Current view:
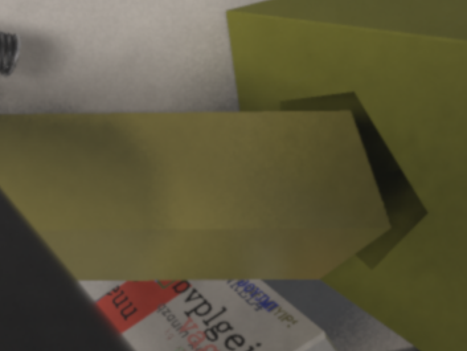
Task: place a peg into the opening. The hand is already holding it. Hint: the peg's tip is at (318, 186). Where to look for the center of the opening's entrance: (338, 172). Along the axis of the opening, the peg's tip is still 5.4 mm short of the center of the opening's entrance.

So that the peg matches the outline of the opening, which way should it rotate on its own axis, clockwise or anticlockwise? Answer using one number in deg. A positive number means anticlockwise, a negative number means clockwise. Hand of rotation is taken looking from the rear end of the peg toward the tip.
1
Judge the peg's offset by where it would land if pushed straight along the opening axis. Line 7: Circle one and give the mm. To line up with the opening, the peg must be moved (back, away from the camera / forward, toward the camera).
Back, away from the camera, 1 mm
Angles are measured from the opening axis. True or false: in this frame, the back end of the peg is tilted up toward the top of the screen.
True
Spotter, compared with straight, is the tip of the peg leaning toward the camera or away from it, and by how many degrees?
Away from the camera, 8°
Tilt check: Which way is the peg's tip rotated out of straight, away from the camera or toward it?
The tip is rotated 8° away from the camera.
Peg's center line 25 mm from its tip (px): (187, 187)
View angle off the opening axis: 59 degrees
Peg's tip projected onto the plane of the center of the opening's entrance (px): (346, 180)
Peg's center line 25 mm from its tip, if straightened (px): (187, 217)
